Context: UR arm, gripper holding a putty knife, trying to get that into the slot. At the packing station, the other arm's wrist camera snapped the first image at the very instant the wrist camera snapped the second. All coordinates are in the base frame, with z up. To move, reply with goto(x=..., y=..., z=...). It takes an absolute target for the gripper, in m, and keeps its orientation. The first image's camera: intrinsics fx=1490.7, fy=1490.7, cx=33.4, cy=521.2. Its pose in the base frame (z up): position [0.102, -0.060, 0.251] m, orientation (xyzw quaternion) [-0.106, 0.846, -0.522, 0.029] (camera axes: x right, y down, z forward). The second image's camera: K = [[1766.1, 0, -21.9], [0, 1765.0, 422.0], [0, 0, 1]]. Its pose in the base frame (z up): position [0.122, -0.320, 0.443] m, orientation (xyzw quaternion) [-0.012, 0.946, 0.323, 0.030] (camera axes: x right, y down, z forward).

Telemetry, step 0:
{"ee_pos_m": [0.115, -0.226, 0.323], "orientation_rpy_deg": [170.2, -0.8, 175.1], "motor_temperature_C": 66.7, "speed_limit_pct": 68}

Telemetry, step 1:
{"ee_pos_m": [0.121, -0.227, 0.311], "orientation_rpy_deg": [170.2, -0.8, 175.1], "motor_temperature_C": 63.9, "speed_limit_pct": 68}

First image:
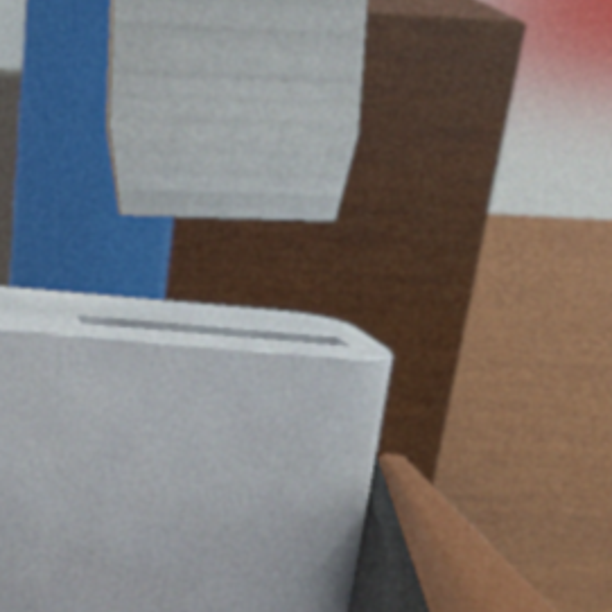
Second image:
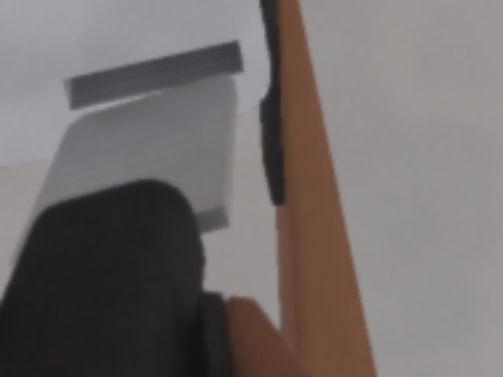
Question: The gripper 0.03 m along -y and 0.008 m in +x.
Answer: goto(x=0.129, y=-0.257, z=0.311)
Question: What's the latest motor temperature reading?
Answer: 63.9 C
